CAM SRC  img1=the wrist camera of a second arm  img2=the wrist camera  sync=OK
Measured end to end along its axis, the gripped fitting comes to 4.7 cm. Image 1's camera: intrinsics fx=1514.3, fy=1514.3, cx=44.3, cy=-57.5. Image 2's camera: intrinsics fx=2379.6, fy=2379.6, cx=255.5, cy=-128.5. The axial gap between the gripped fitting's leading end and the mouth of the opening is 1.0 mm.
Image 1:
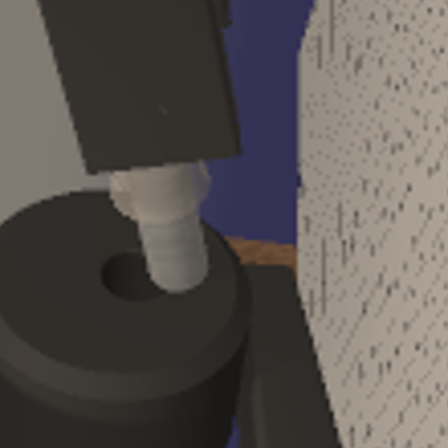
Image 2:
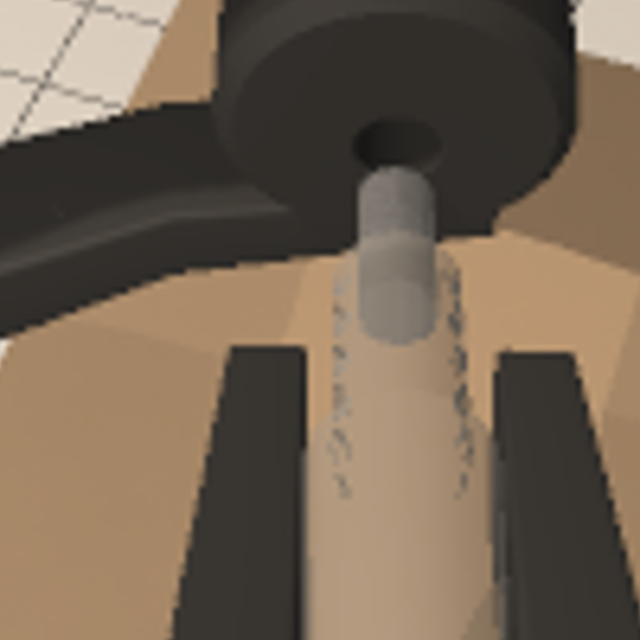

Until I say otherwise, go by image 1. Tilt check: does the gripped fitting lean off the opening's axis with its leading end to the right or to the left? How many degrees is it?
Right, 14°
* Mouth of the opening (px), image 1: (135, 274)
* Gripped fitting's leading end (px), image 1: (179, 270)
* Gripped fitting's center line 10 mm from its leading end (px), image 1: (160, 186)
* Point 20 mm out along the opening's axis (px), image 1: (152, 100)
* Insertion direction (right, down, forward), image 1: [-0.03, 0.83, 0.56]
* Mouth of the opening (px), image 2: (397, 149)
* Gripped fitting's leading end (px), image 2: (395, 197)
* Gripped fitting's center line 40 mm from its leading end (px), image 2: (405, 621)
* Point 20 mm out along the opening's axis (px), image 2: (397, 388)
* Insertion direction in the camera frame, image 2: [0.05, -0.65, 0.75]
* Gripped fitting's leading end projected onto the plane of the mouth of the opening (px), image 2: (395, 186)
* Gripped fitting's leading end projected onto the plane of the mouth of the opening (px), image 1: (178, 278)
